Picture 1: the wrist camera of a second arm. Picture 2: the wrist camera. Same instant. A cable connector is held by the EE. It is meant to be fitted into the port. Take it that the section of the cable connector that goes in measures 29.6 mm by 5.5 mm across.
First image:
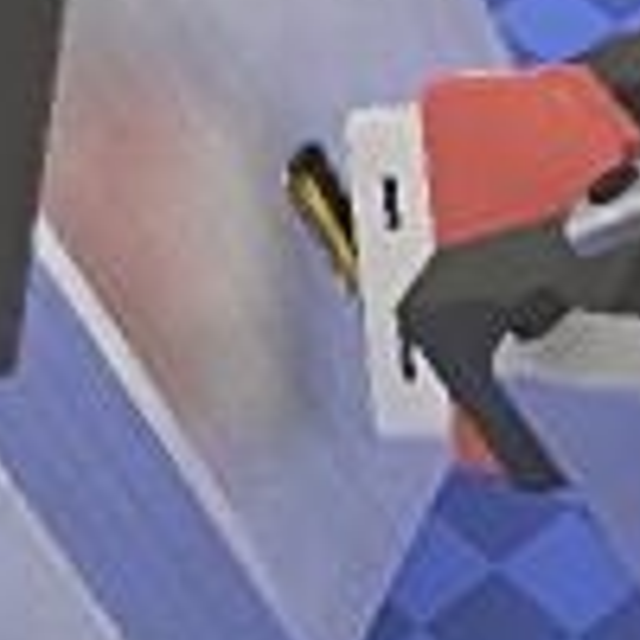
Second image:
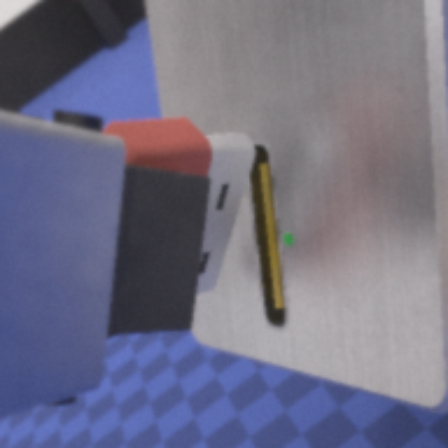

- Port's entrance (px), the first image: (368, 277)
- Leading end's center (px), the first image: (376, 275)
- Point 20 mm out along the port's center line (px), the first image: (559, 270)
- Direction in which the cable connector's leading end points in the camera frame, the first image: [-0.78, 0.03, 0.63]
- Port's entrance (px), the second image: (267, 238)
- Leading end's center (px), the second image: (225, 217)
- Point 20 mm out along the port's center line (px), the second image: (160, 260)
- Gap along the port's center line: 4.8 mm
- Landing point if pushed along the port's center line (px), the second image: (249, 213)
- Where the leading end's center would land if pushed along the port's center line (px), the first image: (331, 276)
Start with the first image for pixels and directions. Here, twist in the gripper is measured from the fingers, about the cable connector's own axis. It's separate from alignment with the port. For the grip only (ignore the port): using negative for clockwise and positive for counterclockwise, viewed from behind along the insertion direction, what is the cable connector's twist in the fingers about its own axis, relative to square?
-30°
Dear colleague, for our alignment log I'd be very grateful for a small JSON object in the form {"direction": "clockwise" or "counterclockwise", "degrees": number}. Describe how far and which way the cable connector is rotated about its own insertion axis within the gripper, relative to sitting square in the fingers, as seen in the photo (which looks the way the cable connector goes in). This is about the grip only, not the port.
{"direction": "clockwise", "degrees": 30}
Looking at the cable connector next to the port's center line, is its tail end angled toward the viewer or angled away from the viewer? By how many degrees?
0°
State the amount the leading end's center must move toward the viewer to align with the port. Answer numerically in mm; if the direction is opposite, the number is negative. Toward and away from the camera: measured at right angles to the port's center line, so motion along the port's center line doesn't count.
-5.9
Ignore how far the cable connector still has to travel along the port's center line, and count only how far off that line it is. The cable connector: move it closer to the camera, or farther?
Farther
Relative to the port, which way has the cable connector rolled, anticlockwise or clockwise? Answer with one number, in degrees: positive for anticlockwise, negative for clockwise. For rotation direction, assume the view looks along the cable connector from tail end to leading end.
-36
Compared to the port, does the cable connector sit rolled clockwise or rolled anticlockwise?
Clockwise
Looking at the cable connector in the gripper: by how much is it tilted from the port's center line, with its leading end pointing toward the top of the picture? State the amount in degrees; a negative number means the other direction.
0
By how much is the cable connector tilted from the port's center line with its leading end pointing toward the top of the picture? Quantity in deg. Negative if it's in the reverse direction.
0
